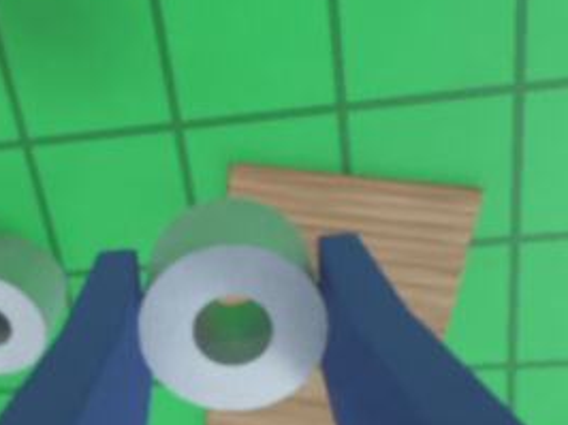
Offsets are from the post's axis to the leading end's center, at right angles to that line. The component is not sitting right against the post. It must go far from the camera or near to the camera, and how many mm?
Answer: Far from the camera, by 32 mm.

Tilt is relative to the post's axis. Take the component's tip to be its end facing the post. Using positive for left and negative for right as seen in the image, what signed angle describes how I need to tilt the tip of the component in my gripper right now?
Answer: -6°

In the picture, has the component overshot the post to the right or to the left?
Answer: It has overshot to the left.

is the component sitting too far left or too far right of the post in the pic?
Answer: too far left

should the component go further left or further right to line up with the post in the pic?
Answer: further right

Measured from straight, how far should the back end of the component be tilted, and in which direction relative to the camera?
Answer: 6°, away from the camera

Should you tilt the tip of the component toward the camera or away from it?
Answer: toward

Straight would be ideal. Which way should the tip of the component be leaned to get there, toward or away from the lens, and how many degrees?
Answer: Toward the lens, 6°
